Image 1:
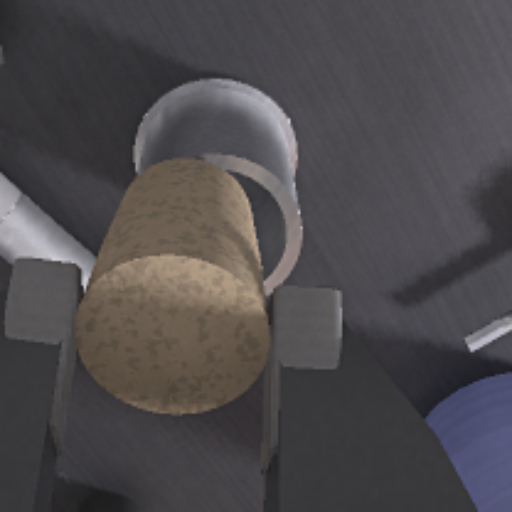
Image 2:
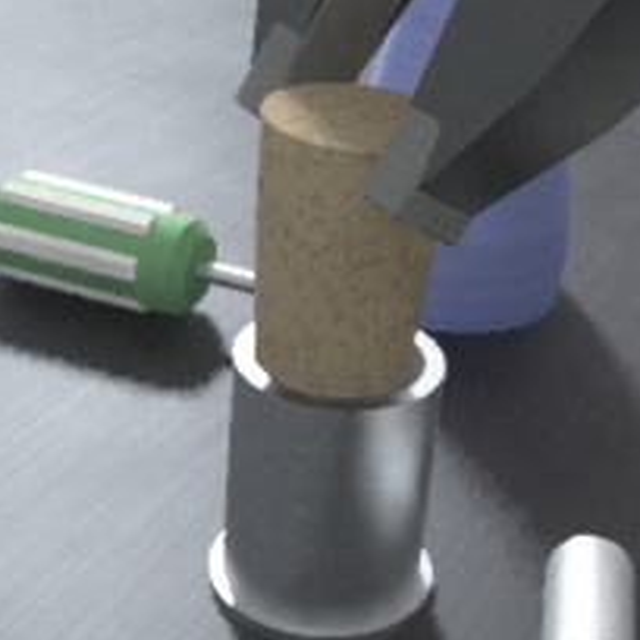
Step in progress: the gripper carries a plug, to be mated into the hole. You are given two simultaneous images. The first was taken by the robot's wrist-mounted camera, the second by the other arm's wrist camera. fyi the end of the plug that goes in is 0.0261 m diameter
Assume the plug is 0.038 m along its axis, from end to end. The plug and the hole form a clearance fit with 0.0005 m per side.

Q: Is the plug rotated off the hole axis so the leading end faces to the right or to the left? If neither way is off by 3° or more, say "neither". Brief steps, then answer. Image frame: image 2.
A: Leading end at (332, 357)
30 mm back along its center line: (353, 171)
If it were straight, that would be at (348, 170)
The difference has a component of 5.4 px to the right
At about 7.04 px/mm, that's 5.4 / 7.04 = 0.8 mm
Its tail end leans asin(0.8 / 30) = 2° that way, so its leading end points to the left
=> neither
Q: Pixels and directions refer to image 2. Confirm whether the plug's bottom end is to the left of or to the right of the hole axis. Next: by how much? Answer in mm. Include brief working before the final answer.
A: Leading end at (332, 357), hole at (339, 355)
Gap along the axis ≈ 3.6 mm
Pushed straight in, it lands at (330, 377)
Its miss has a component of 7.6 px to the left
Scale that way ≈ 6.54 px/mm
Offset = 7.6 / 6.54 = 1.2 mm
=> left, 1.2 mm
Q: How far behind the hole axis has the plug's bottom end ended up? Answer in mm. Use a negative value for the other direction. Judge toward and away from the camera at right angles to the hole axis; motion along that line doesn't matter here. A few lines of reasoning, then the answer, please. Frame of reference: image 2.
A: Image 2: leading end at (332, 357), hole at (339, 355)
Image 1: leading end at (185, 218), hole at (213, 235)
Let g be the gap along the axis, d the offset away from image 2's camera, and s the offset to the right in image 2
s ≈ -1.2 mm
In image 2 it looks -0.3 mm out along the axis: 0.88 g + 0.48 d = -0.3
In image 1 it looks -5.0 mm across the axis (right is positive): 0.8 d - 0.59 s = -5.0
Solving: g = 3.6 mm, d = -7.1 mm
=> -7.1
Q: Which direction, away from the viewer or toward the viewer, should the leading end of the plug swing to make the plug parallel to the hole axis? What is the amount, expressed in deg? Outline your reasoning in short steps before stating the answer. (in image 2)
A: If it were straight, the plug would be seen about 61° from end-on
It's seen about 61° from end-on
Its tail end leans 61 - 61 = 0°
=> 0°
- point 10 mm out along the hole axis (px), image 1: (213, 261)
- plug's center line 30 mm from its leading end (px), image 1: (175, 308)
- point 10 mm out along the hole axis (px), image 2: (344, 298)
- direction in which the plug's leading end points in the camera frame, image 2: [-0.12, 0.90, 0.41]
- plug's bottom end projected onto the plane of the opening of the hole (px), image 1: (186, 209)
